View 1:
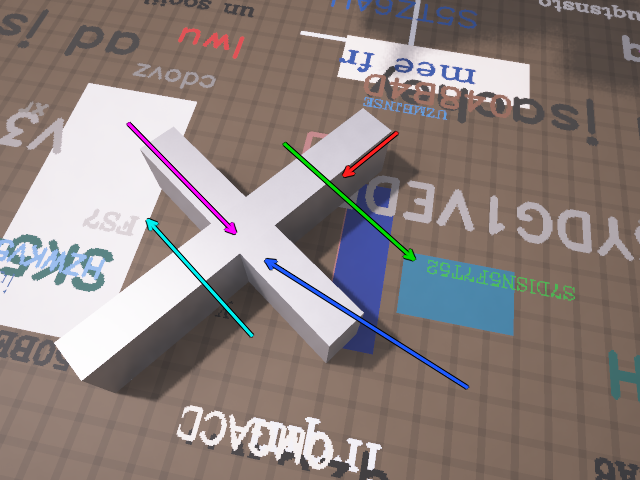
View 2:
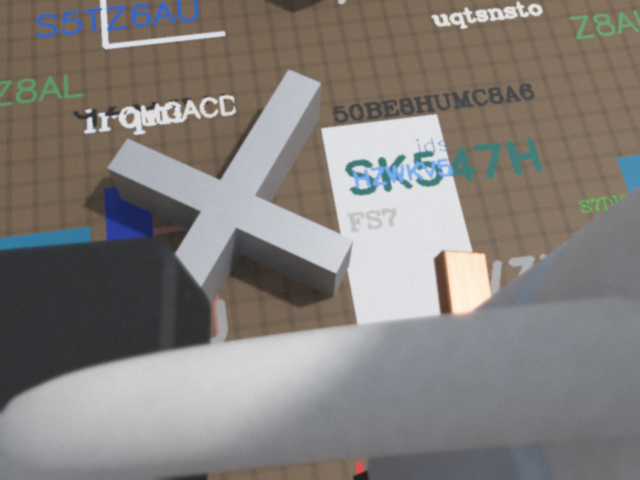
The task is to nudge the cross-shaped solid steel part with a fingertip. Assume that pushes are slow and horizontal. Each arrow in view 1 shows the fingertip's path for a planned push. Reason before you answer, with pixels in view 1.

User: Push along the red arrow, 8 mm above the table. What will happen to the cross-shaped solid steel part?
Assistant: Center of mass: [247, 241]
Path: [396, 133] to [344, 175]
Looking along the push, its line passes 2 mm left of the center of mass.
That leaves almost no lever to turn it.
Answer: It slides along with almost no turn.
